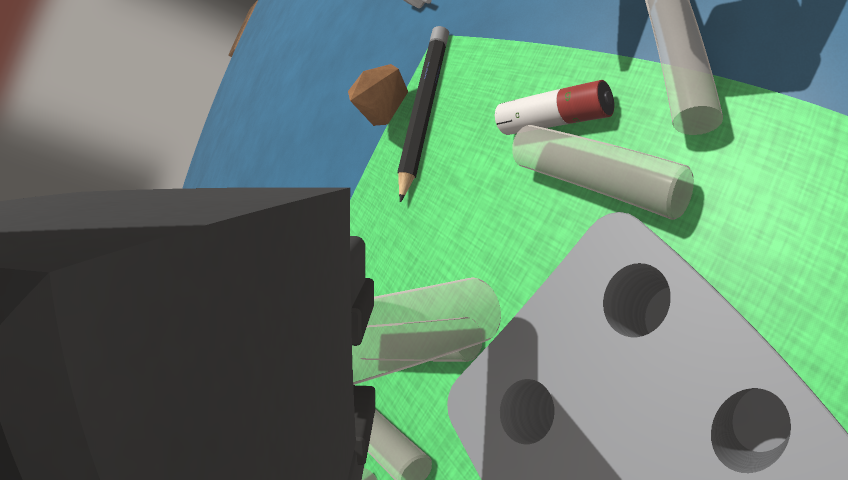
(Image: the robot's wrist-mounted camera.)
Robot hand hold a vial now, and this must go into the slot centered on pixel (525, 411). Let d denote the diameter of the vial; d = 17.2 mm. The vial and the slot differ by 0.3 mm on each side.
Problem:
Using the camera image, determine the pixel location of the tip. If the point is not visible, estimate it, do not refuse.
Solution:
(478, 309)
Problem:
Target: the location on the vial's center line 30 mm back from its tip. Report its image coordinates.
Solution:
(385, 334)
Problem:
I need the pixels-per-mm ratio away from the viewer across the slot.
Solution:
3.1
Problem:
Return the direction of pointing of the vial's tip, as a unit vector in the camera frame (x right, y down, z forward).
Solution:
[0.76, -0.08, 0.65]
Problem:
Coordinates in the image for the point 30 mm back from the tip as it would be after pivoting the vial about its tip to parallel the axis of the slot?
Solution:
(388, 286)
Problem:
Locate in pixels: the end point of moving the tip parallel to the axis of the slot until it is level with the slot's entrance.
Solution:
(509, 316)
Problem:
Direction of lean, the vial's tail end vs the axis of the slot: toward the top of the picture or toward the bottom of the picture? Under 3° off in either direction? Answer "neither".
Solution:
Down
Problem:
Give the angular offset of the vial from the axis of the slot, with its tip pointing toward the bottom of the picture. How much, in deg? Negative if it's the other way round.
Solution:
-20.1
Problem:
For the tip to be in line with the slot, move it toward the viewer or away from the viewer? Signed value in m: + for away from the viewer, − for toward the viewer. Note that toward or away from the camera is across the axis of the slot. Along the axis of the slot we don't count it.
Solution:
-0.0097
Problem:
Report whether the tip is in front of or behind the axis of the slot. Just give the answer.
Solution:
Behind
